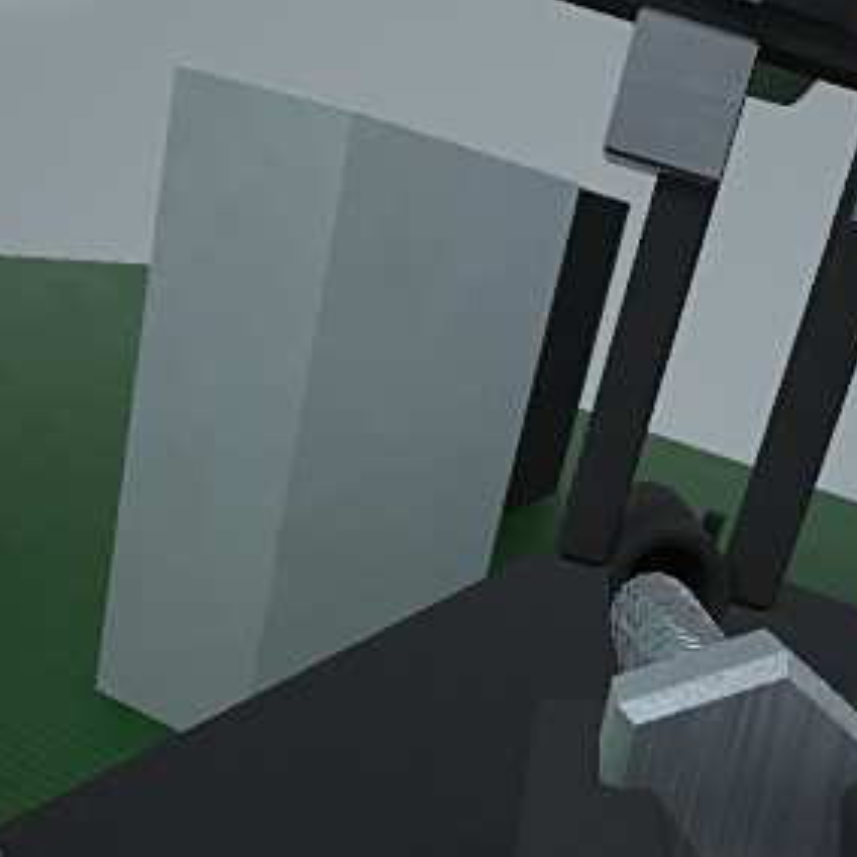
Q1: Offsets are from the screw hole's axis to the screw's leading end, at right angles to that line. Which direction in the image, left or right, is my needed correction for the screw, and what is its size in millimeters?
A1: Right, 3.9 mm
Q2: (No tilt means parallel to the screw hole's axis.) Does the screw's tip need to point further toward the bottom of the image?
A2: No
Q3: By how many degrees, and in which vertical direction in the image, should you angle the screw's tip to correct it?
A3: 6° up
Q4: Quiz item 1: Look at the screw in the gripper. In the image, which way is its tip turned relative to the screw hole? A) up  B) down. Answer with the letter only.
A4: B
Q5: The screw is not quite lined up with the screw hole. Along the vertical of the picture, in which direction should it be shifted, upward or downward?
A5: Upward
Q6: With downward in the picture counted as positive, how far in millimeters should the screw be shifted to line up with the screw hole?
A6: -2.4 mm
